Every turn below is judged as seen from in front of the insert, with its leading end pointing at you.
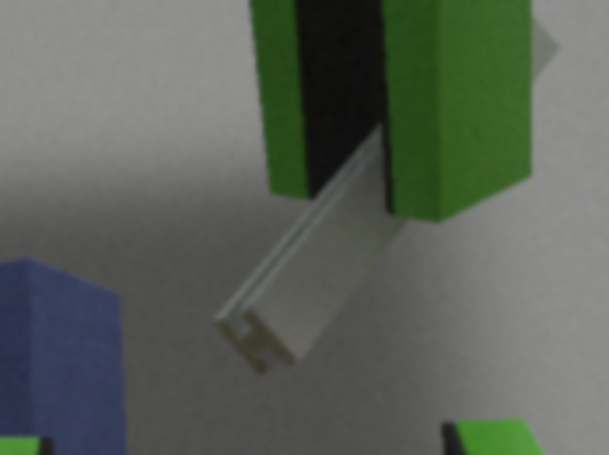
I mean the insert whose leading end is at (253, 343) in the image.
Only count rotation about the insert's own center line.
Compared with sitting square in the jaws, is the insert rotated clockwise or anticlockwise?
anticlockwise

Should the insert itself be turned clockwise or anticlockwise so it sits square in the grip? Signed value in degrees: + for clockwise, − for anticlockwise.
29
